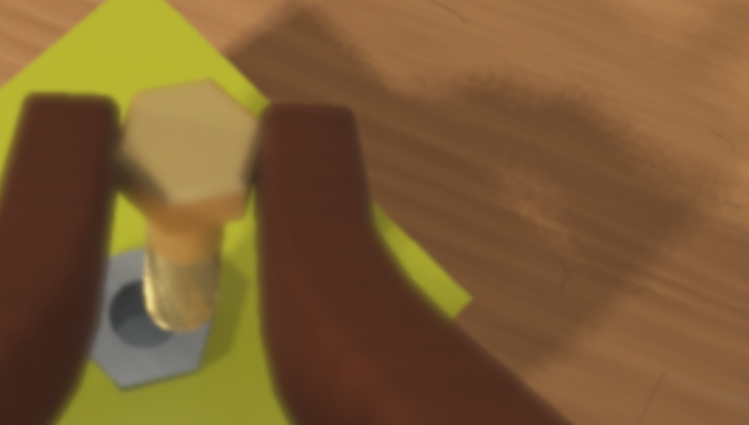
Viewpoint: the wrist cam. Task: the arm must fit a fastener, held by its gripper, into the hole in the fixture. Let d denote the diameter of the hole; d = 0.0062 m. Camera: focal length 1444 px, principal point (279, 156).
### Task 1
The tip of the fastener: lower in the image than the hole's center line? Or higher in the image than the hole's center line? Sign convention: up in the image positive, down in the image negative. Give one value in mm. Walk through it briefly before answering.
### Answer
Bottom at (181, 300), hole at (144, 313)
Gap along the axis ≈ 9.3 mm
Pushed straight in, it lands at (179, 325)
Its miss has a component of 11.5 px down in the image
Scale that way ≈ 11.26 px/mm
Offset = 11.5 / 11.26 = 1.0 mm
=> -1.0

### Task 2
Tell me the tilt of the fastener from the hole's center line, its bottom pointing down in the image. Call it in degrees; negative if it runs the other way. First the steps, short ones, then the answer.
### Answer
Bottom at (181, 300)
20 mm back along its center line: (187, 168)
If it were straight, that would be at (188, 230)
The difference has a component of 64.9 px up in the image
At about 13.86 px/mm, that's 64.9 / 13.86 = 4.7 mm
Its top leans asin(4.7 / 20) = 14° that way, so its bottom points down in the image
=> +14

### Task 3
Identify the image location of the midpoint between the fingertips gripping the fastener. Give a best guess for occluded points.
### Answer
(188, 144)

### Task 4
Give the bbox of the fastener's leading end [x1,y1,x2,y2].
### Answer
[146, 269, 217, 332]

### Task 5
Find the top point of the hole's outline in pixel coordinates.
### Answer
(145, 278)

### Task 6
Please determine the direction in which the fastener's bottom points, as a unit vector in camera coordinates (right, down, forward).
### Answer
[-0.08, 0.54, 0.84]

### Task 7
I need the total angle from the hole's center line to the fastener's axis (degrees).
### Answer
14°

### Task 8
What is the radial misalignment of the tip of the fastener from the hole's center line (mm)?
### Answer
3.2 mm
